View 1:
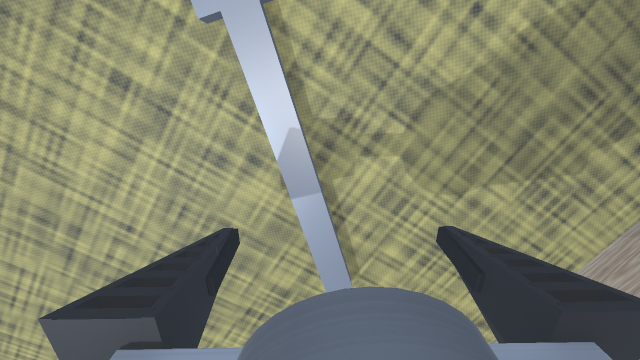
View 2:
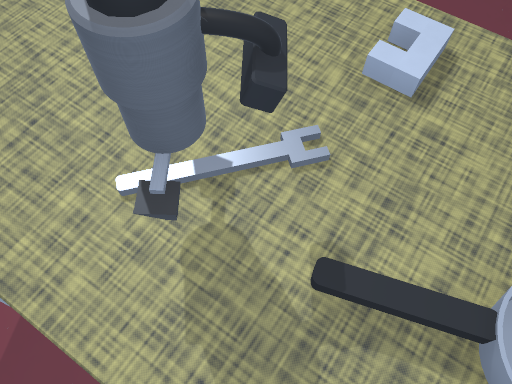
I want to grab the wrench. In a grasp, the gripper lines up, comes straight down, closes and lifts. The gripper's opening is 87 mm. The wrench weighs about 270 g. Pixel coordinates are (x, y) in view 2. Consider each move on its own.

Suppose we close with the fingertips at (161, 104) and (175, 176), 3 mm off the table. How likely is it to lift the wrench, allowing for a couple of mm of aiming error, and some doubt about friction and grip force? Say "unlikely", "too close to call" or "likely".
unlikely

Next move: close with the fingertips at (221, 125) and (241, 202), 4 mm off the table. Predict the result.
It's held firmly, and lifts cleanly.

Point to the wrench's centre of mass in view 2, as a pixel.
(233, 161)

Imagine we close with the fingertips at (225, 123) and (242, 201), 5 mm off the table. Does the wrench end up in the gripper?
Yes.

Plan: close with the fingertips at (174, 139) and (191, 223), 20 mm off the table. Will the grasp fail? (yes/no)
yes

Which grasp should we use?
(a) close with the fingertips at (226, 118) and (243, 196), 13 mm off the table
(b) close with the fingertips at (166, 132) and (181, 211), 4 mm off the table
(b)

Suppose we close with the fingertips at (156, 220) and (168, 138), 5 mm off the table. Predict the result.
It swings in the fingers, since they grip too far from its center of mass.

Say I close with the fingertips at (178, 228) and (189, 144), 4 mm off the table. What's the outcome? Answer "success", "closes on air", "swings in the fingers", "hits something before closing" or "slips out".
swings in the fingers
